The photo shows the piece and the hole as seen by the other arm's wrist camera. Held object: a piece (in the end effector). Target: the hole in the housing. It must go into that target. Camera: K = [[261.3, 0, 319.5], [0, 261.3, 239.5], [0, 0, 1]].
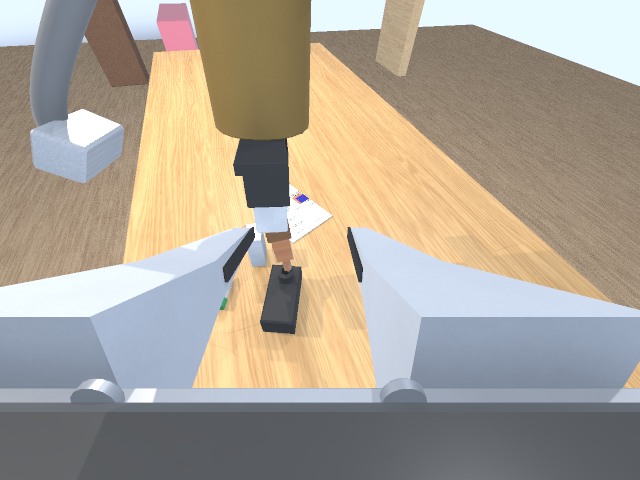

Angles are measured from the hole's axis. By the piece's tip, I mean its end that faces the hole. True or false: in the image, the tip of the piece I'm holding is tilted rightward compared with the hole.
True

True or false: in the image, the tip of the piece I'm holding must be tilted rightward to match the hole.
False

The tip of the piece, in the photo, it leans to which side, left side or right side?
right

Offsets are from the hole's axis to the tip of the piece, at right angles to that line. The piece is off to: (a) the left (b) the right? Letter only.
b
